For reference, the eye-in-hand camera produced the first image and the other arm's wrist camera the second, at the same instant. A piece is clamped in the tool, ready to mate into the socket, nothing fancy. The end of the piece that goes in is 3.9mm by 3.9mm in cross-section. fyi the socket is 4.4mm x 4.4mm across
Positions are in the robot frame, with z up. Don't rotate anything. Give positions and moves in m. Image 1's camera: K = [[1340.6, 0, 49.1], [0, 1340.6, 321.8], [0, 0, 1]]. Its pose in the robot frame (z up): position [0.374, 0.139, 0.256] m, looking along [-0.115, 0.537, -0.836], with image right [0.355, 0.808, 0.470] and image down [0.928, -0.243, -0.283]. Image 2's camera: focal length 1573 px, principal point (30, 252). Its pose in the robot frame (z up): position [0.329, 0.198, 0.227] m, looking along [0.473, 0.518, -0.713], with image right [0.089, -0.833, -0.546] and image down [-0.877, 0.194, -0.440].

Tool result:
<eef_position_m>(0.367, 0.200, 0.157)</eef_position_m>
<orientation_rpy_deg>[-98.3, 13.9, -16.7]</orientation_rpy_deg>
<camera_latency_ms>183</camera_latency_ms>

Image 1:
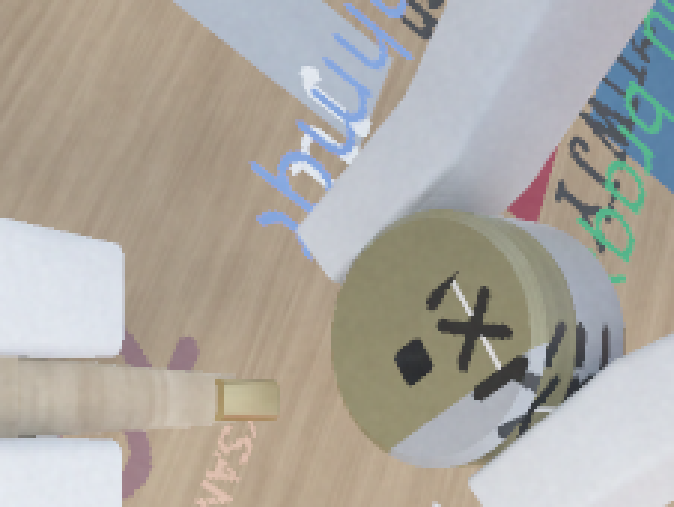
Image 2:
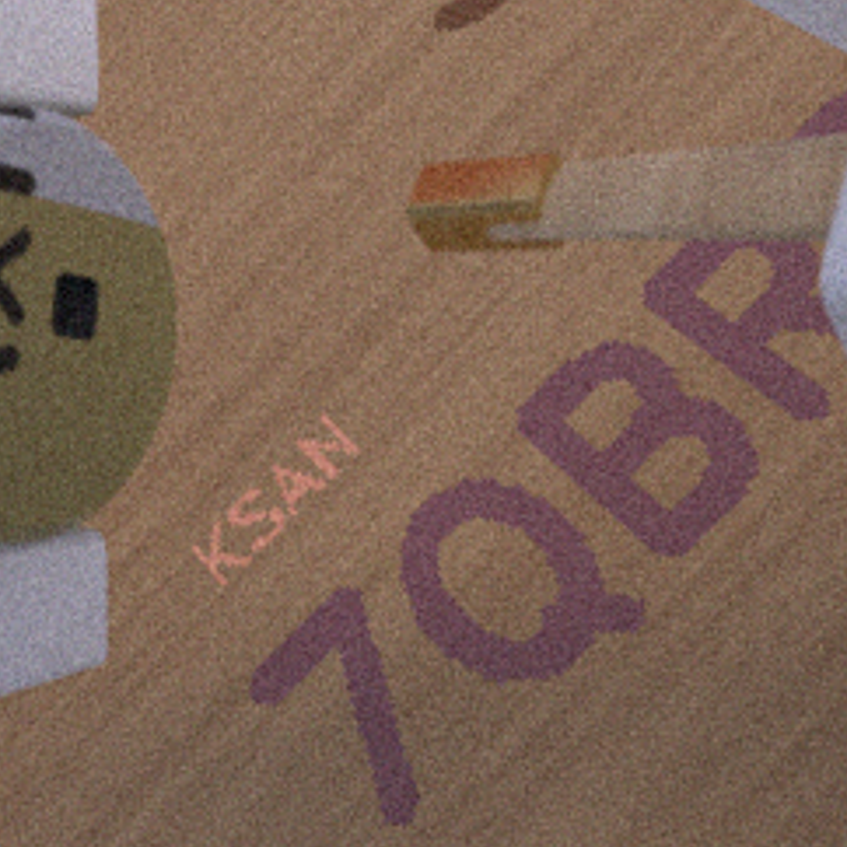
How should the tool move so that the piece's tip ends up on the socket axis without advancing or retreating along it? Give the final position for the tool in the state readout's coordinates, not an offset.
(0.362, 0.201, 0.155)
